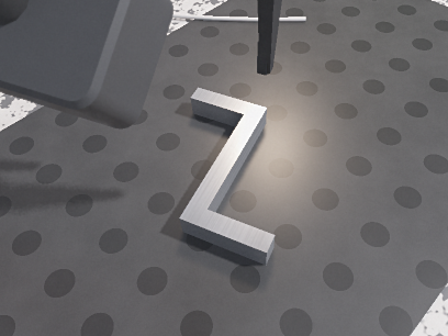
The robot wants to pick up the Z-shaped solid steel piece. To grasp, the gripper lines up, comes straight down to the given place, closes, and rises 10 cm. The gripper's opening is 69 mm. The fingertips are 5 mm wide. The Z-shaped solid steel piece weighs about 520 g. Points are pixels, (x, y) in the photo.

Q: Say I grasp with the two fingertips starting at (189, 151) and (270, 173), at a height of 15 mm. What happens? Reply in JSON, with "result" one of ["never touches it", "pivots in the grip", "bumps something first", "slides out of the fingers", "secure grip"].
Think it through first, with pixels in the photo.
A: Way in: clear.
The fingers overlap it by 5 mm from their tips.
Width at the pads: 15 mm
Once gripped, the pads press on it head-on.
Weight: about 520 g
Center of mass: (227, 165), 1 mm horizontally from the middle of where it's gripped
The pads can hold that.
Answer: {"result": "secure grip"}
